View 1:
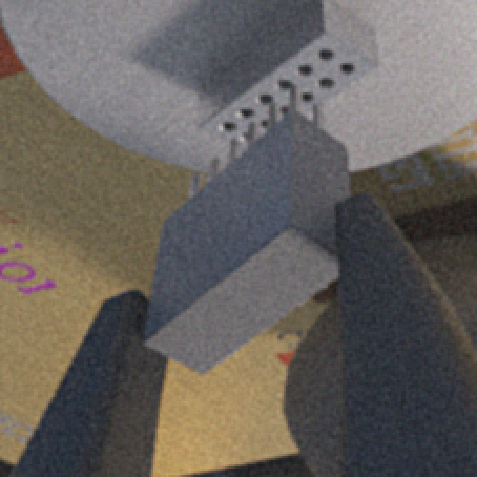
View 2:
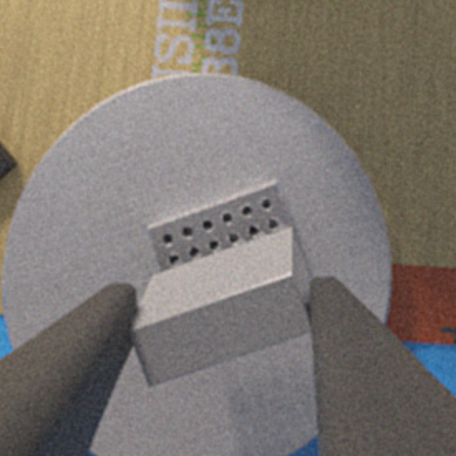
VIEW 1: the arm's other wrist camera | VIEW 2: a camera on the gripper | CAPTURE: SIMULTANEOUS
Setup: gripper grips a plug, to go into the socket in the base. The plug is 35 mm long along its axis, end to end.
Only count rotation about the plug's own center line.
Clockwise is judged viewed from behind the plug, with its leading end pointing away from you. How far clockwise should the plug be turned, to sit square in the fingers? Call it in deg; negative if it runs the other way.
+17
